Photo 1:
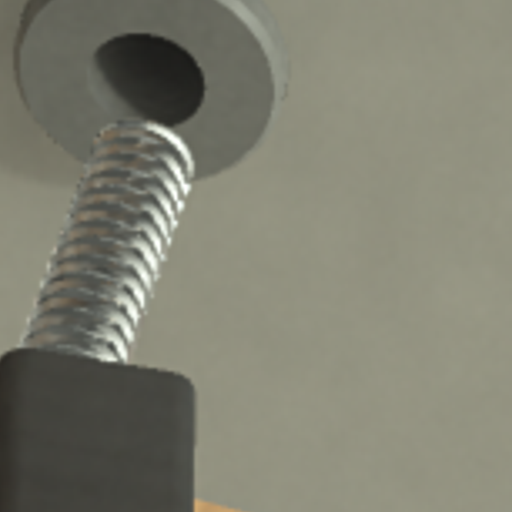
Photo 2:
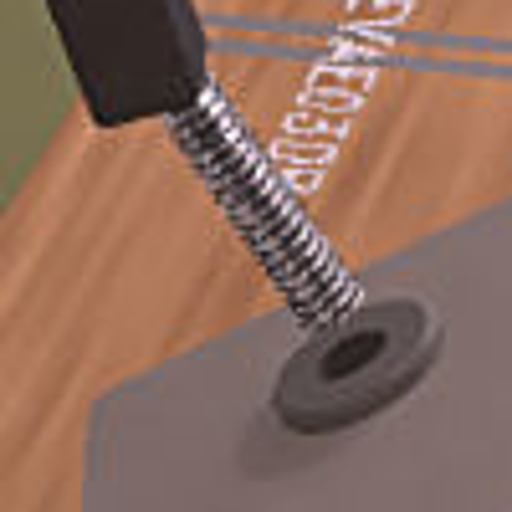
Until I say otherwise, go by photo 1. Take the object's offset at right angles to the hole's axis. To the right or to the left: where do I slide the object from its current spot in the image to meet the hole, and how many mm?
To the left, 0.9 mm
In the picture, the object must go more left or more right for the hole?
More left
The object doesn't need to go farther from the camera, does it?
No, it doesn't.
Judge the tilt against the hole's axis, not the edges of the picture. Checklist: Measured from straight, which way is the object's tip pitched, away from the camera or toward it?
The tip is pitched 2.4° toward the camera.
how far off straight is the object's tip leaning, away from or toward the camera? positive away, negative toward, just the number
-2.4°
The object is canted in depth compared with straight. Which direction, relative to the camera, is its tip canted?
Toward the camera
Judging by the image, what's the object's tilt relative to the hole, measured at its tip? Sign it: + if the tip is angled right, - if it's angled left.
2.6°
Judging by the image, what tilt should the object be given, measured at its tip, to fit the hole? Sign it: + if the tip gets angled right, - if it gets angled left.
-2.6°
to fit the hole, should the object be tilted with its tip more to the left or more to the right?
left
